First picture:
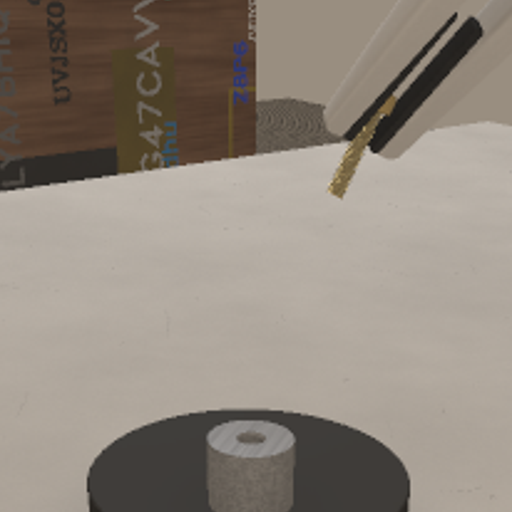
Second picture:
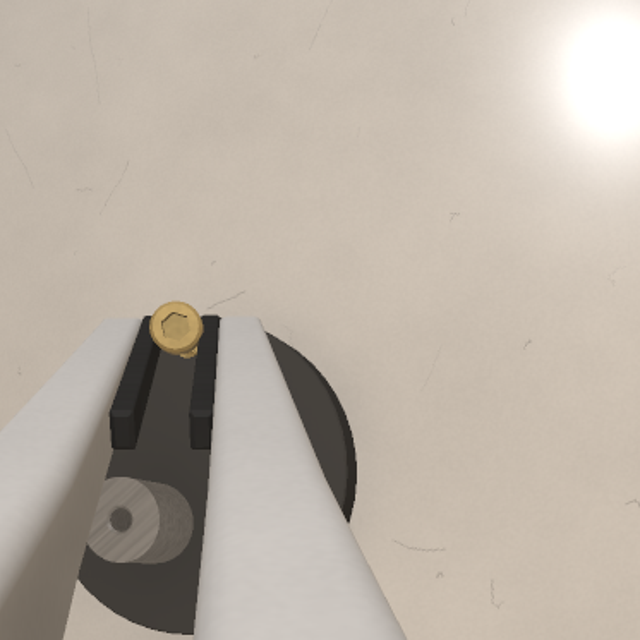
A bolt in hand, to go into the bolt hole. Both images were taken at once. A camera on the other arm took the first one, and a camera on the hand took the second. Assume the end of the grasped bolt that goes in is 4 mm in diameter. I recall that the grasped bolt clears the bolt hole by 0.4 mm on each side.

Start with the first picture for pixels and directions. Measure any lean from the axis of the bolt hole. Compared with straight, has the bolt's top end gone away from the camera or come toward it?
Away
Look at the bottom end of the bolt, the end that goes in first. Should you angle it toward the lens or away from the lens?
away
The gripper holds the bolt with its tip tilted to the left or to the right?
The tip is tilted to the left.
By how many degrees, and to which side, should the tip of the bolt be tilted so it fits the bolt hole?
24° to the right
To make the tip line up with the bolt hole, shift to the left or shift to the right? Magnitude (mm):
16 mm left
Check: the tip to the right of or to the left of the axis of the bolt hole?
right
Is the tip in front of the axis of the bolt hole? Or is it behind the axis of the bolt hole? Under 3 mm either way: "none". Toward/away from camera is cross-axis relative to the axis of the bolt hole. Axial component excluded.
behind
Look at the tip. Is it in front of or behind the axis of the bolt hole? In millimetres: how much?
38 mm behind
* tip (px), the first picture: (334, 194)
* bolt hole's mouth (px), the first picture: (251, 438)
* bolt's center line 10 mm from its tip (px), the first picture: (356, 149)
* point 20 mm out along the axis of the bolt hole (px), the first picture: (251, 342)
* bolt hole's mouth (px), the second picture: (119, 519)
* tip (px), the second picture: (187, 344)
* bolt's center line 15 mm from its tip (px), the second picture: (180, 333)
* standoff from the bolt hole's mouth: 39 mm
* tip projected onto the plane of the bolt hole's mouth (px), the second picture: (283, 390)
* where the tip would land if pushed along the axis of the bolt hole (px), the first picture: (327, 369)
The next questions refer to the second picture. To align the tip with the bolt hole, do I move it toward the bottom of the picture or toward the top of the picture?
down
